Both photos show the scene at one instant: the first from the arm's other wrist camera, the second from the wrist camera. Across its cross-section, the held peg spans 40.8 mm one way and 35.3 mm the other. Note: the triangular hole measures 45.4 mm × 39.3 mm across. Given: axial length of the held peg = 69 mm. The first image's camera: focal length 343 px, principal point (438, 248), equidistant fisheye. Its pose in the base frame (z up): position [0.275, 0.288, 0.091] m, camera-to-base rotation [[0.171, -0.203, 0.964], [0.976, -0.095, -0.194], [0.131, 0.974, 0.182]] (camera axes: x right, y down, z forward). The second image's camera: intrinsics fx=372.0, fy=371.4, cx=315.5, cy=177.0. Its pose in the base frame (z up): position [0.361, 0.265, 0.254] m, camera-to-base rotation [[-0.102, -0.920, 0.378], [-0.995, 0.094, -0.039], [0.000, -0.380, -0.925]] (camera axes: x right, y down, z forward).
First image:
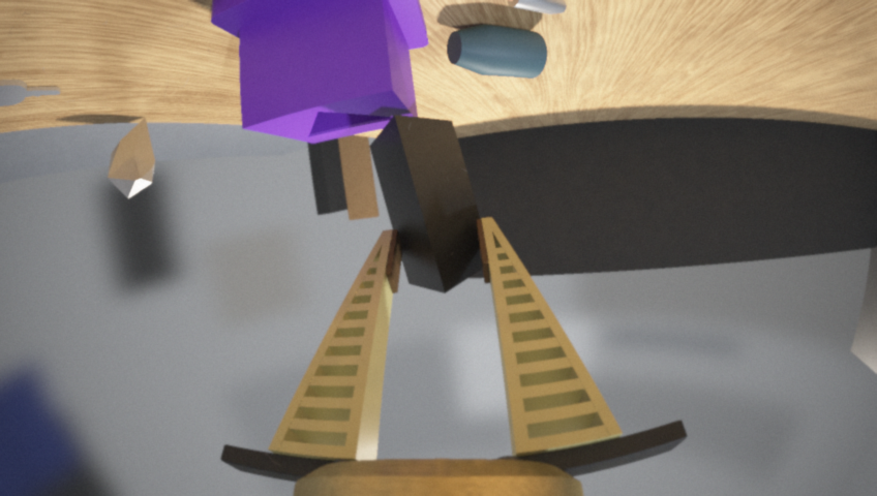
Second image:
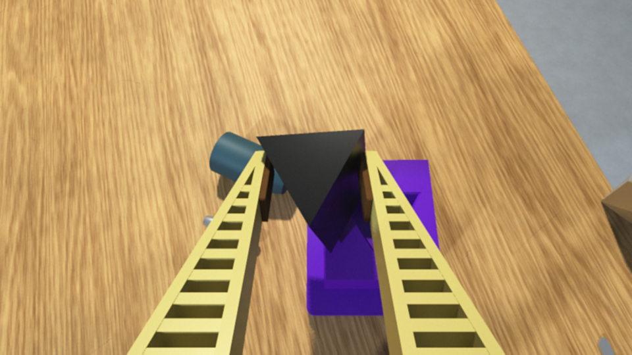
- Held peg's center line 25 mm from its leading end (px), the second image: (324, 196)
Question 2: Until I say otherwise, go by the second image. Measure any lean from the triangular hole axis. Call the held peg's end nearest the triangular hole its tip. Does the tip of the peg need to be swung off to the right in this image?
No.
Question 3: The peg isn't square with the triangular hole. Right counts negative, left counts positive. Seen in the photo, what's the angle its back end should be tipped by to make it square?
-7°
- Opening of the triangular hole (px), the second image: (380, 216)
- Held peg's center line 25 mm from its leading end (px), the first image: (421, 182)
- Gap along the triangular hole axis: 7.2 mm
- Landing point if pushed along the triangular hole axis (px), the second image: (329, 212)
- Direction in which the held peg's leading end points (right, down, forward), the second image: [0.15, 0.32, 0.93]
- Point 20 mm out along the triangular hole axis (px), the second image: (386, 204)
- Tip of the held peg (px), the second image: (330, 208)
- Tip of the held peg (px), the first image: (405, 127)
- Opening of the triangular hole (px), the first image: (342, 122)
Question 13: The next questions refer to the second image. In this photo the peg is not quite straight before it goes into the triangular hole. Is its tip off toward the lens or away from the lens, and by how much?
Away from the lens, 6°
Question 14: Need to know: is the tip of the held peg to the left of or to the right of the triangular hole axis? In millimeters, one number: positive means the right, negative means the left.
-26.7
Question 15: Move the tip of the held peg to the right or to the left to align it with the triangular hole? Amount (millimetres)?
26.7 mm right
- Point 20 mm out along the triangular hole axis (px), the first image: (347, 166)
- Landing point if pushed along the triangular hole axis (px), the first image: (403, 111)
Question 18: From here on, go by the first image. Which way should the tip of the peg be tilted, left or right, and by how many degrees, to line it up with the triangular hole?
Right, 7 degrees
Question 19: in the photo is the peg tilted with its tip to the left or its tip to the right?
left
